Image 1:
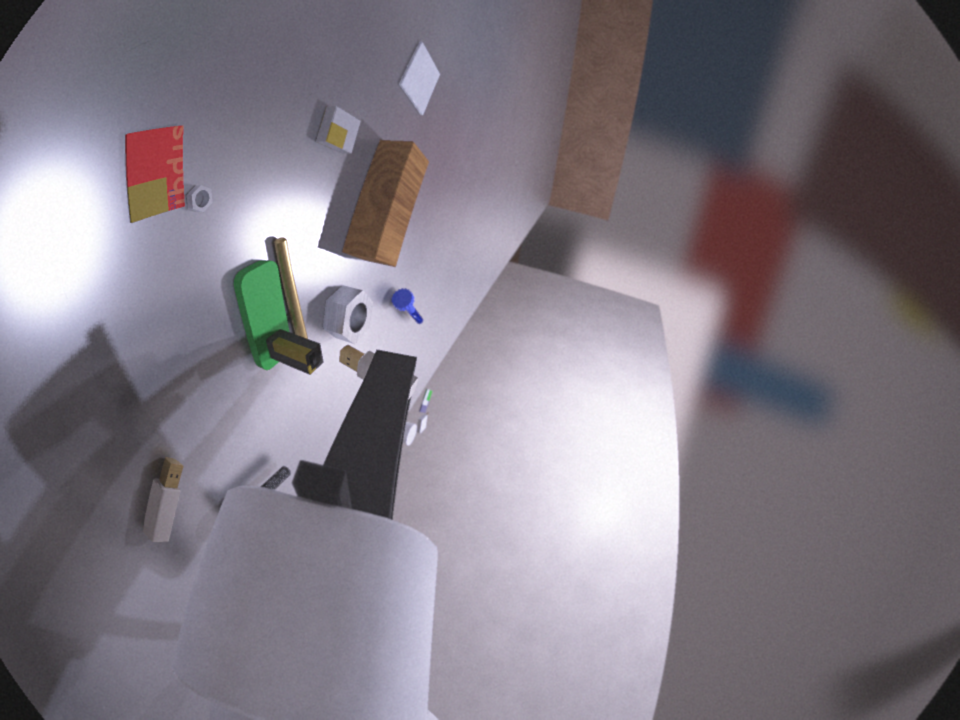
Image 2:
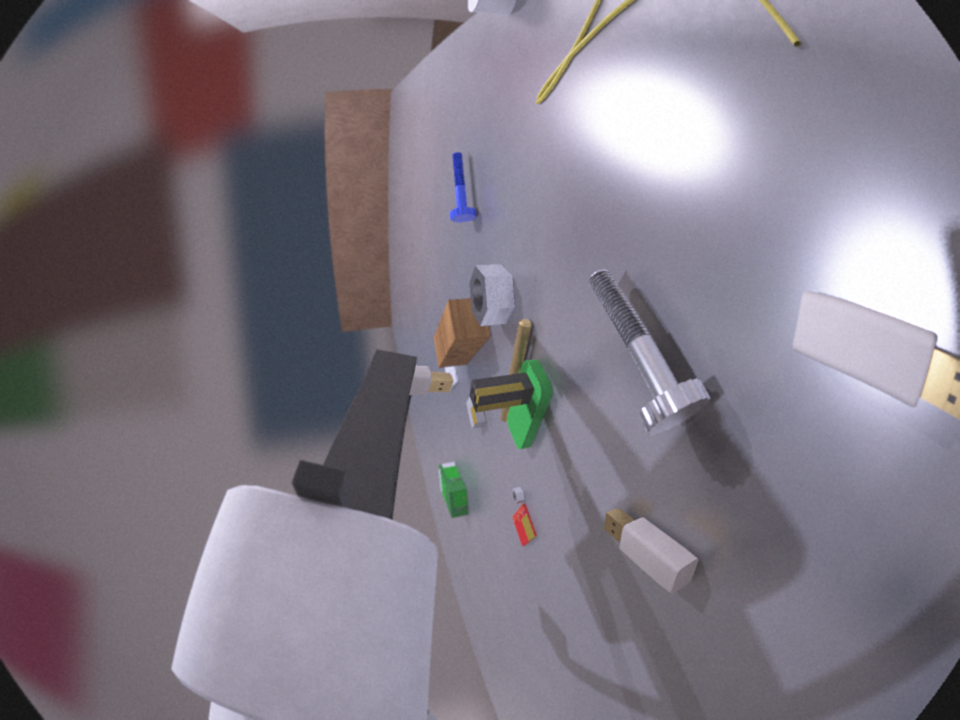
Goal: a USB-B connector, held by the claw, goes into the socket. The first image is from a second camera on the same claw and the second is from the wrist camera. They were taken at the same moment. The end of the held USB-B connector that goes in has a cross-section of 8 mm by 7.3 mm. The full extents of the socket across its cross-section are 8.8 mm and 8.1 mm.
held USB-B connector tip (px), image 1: (343, 352)
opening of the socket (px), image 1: (315, 359)
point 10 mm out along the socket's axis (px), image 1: (330, 365)
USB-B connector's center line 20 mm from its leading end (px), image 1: (376, 370)
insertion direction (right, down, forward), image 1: [-0.94, -0.28, 0.18]
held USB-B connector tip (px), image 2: (450, 381)
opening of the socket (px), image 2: (473, 396)
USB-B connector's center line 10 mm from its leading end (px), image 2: (431, 381)
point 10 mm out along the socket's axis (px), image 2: (453, 399)
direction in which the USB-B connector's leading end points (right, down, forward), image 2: [0.90, 0.05, 0.43]
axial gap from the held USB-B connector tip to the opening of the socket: 9.0 mm
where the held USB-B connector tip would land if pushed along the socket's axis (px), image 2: (467, 379)
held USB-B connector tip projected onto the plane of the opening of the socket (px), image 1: (329, 347)
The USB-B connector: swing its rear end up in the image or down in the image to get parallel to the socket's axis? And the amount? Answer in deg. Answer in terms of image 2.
8.6° down
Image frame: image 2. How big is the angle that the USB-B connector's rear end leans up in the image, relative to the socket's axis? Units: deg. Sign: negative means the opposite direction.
8.6
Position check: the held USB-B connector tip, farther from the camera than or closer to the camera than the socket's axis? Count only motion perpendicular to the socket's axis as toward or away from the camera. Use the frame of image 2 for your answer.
farther
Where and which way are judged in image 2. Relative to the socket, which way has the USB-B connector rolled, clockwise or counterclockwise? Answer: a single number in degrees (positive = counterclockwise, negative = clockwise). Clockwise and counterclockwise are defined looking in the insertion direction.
0.5
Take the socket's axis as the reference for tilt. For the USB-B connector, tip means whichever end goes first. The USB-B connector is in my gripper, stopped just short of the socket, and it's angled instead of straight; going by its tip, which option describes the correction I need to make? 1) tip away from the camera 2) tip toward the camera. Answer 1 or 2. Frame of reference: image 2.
2
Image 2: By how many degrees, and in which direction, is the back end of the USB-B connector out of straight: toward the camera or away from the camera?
10.2°, toward the camera
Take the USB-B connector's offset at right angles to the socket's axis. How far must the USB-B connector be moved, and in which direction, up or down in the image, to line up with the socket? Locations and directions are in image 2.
8.9 mm down
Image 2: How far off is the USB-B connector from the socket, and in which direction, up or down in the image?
8.9 mm up
